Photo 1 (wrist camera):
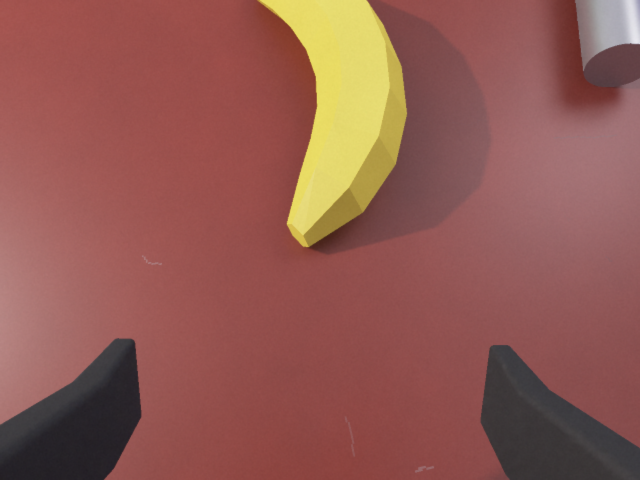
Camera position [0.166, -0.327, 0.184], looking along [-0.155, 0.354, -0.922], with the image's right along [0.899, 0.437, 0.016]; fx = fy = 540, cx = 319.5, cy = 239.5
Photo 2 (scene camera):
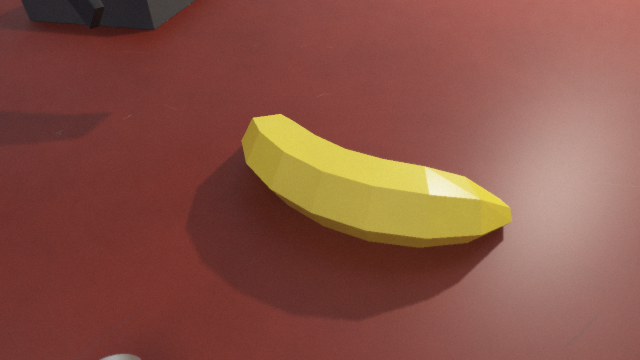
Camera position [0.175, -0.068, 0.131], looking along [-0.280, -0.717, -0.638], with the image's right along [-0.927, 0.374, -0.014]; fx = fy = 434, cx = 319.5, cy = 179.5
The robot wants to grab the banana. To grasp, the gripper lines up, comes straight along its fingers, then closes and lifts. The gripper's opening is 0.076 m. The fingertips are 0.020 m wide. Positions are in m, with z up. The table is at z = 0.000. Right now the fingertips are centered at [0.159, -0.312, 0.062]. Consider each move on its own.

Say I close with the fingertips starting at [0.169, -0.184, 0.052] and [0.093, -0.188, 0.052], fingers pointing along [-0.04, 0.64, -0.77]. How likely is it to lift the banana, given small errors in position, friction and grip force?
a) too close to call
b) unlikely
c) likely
b

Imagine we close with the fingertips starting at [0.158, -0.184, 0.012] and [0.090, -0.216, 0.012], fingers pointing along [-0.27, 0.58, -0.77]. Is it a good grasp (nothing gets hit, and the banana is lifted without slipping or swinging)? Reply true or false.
true

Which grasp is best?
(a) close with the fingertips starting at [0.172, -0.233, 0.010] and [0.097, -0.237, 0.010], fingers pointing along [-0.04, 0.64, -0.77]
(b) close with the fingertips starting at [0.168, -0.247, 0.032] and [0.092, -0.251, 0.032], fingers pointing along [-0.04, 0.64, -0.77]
(a)

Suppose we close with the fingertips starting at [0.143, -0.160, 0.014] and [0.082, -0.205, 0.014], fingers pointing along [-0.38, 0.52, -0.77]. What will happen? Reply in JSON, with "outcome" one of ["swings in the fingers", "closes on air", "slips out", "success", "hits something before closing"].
{"outcome": "success"}

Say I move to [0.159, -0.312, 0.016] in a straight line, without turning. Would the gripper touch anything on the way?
No

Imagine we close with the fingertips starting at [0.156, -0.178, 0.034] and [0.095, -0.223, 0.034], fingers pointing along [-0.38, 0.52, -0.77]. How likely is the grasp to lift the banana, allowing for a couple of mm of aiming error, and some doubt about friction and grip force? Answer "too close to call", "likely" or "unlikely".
too close to call

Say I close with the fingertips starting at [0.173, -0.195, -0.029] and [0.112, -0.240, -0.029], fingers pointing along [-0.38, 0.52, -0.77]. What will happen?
A finger hits the table on the way in.
